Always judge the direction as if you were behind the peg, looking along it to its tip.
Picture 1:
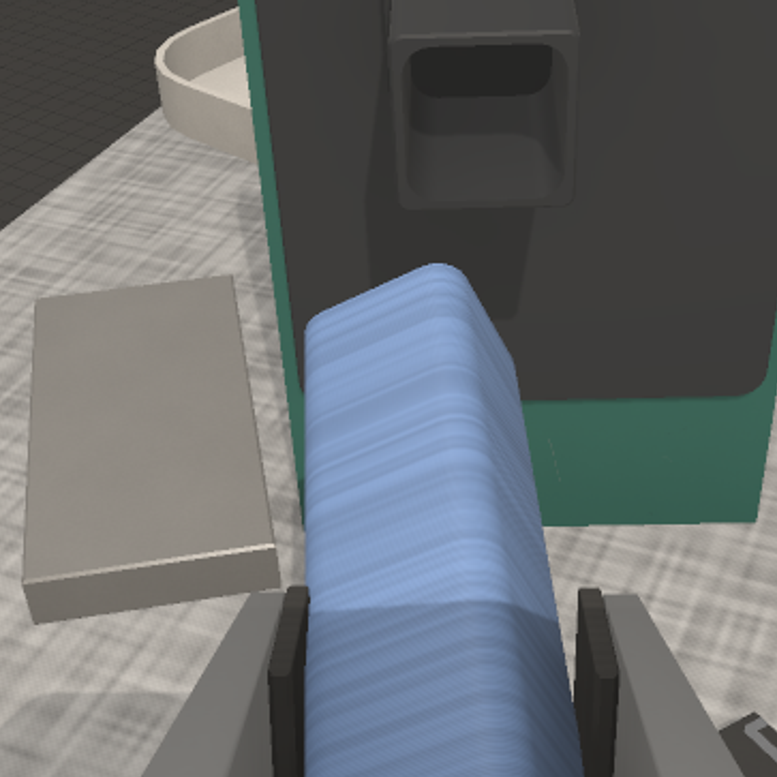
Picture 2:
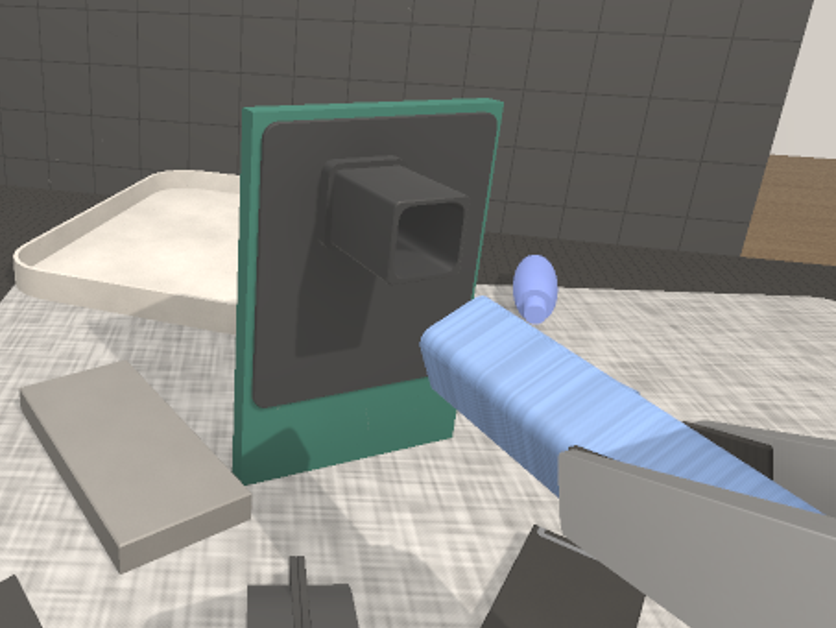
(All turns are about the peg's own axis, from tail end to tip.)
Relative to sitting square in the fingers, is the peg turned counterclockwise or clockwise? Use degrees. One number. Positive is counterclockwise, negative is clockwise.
26
